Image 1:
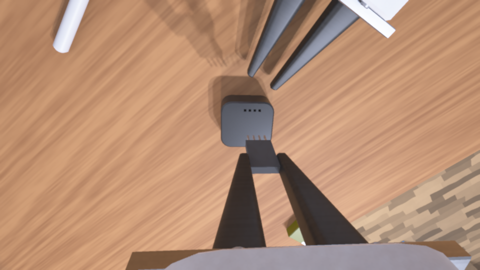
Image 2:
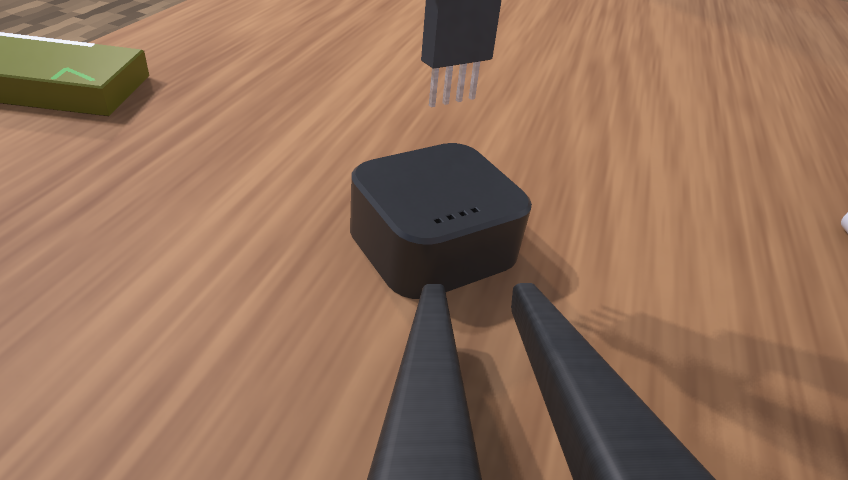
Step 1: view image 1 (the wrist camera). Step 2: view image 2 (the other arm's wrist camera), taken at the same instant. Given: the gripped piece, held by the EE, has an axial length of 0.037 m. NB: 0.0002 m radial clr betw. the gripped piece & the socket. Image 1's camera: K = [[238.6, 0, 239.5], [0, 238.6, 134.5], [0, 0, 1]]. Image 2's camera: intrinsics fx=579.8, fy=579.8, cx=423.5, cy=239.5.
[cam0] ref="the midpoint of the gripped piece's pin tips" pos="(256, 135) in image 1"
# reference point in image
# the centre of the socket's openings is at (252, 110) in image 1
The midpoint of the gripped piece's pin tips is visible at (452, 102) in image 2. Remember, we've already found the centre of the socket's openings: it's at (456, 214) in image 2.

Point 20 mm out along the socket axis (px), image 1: (255, 120)
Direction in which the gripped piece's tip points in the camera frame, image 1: [-0.06, -0.46, 0.89]
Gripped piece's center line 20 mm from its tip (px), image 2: (463, 7)
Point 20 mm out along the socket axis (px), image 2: (469, 141)
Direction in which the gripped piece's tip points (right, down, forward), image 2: [-0.08, 0.79, 0.61]
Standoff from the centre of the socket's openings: 25 mm
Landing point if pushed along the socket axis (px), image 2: (438, 195)
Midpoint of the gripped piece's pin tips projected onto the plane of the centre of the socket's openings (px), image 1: (251, 121)
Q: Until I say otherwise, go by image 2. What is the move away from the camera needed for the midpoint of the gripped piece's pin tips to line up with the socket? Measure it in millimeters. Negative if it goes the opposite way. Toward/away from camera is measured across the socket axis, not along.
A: -7
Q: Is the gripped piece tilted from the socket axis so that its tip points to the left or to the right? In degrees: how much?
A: Right, 2°
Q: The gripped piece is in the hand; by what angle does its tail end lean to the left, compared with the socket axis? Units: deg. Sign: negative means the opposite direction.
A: 2
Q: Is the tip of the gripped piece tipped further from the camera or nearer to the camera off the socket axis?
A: Nearer
